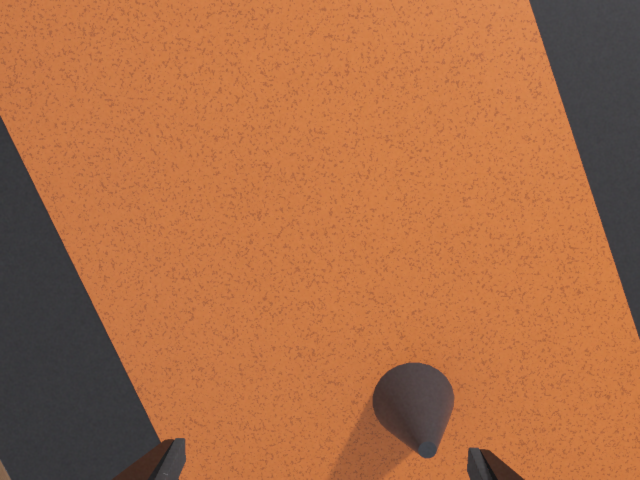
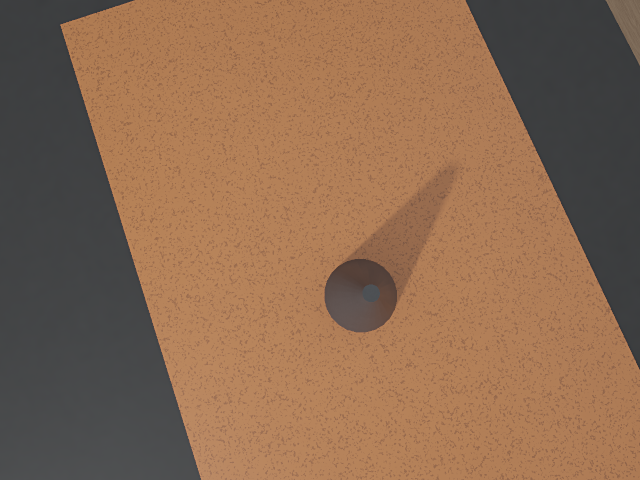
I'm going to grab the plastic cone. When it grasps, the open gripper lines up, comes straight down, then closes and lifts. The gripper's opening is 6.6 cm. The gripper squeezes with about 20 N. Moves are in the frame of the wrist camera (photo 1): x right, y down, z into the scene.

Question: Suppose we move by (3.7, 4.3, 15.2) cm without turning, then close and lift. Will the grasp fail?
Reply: No

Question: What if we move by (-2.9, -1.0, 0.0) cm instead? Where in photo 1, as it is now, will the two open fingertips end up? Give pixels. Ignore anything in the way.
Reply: (61, 406) and (341, 415)

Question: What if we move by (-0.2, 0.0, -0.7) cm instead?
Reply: (169, 461) and (466, 470)

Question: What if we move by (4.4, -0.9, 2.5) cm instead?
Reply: (364, 385) and (603, 392)
